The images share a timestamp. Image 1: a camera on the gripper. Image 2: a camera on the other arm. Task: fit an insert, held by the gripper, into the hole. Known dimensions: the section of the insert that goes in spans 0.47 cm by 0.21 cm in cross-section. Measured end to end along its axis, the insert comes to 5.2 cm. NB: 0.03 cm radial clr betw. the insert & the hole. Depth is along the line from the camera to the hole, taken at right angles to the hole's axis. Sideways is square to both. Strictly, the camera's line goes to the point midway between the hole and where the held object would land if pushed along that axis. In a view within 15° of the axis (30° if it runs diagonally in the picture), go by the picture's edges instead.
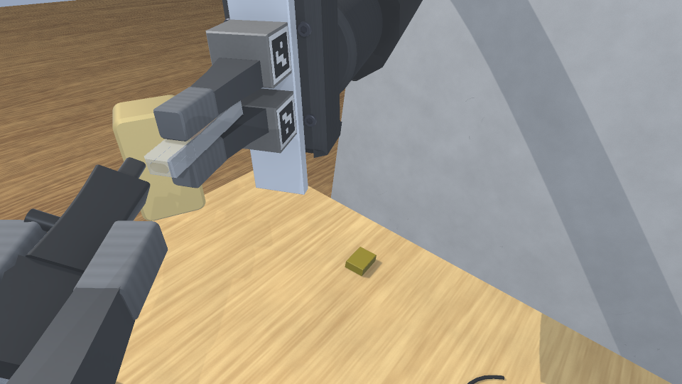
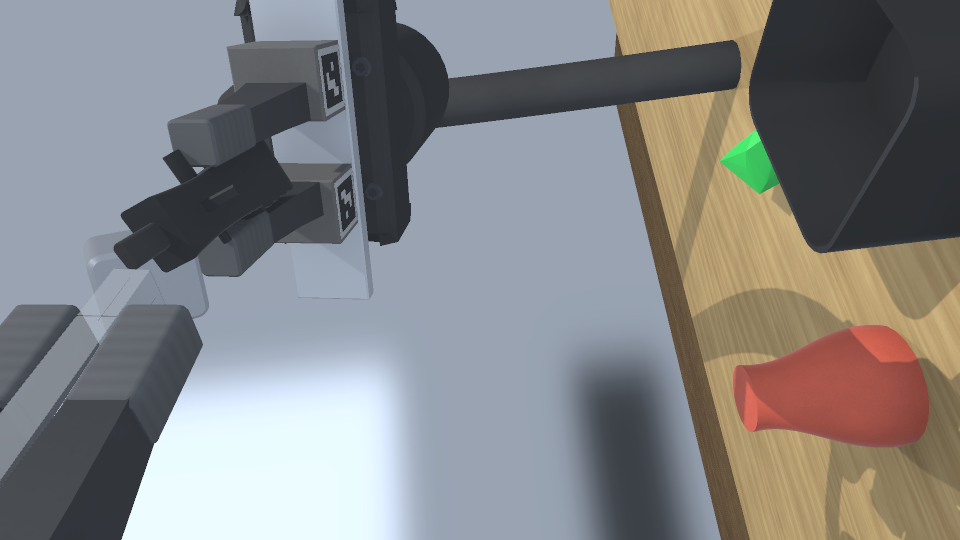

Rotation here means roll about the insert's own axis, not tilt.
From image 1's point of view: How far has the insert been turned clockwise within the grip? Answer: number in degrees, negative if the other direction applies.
+26
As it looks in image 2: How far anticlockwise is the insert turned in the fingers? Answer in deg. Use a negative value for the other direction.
+26
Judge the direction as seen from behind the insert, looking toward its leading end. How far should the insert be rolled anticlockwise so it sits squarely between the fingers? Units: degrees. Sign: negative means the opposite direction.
+26
